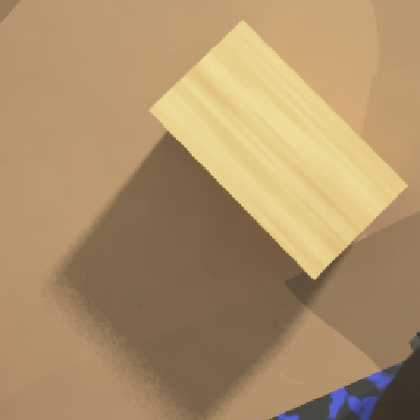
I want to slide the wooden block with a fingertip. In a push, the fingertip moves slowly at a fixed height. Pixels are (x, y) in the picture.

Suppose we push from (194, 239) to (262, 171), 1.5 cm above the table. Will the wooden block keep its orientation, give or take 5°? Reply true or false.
true
